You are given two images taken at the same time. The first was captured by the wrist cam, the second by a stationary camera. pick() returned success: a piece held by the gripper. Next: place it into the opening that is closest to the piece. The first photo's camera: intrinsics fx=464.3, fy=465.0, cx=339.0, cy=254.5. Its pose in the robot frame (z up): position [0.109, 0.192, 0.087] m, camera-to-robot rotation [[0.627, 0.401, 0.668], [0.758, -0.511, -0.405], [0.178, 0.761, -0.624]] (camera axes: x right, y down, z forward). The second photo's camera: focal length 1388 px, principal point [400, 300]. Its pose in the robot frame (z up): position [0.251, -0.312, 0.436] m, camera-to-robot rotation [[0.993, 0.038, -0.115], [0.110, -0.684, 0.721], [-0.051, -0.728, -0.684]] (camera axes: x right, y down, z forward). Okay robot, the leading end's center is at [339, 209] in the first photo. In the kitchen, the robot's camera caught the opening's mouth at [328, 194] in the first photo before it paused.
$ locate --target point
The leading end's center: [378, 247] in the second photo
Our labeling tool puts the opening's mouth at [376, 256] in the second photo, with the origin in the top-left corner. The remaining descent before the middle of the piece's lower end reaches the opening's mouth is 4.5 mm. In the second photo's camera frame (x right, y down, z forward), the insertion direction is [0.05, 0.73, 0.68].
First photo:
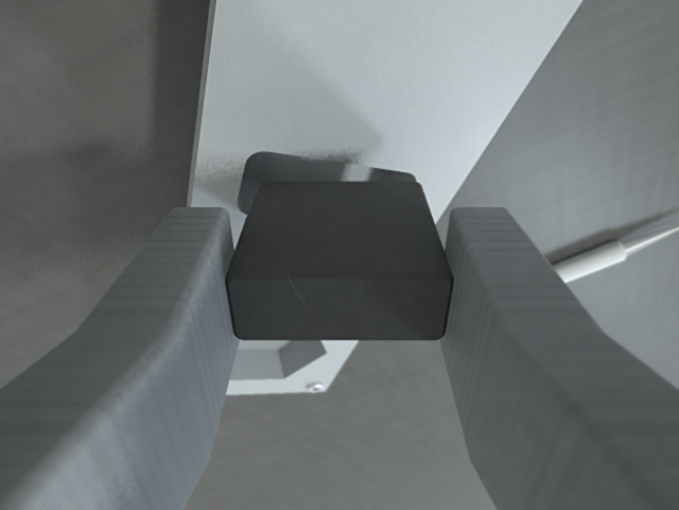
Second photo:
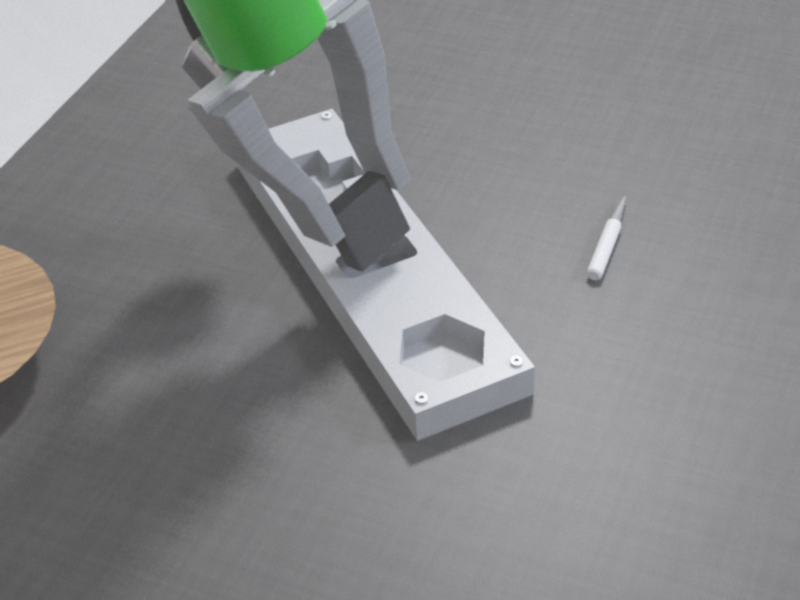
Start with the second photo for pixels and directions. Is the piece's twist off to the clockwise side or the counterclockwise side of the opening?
counterclockwise
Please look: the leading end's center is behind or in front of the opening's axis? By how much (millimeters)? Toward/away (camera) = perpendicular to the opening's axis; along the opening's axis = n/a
Behind, 0.7 mm
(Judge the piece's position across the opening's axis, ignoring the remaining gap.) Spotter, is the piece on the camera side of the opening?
No
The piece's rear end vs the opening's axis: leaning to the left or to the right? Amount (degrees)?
Left, 19°
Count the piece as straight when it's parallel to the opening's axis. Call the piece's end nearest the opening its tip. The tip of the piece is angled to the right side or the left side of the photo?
It is angled to the right side.
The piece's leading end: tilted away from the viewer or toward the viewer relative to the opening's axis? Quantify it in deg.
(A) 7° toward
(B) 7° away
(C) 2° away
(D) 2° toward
A
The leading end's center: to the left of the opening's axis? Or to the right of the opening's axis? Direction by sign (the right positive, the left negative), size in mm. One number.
+1.3
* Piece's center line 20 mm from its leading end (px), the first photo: [339, 265]
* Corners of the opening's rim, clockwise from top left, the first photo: [248, 148], [422, 174], [390, 229], [234, 213]
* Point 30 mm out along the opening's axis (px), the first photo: [358, 315]
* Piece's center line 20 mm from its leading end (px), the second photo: [361, 213]
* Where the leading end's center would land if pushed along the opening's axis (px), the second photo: [379, 255]
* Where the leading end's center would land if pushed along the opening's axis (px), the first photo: [335, 194]
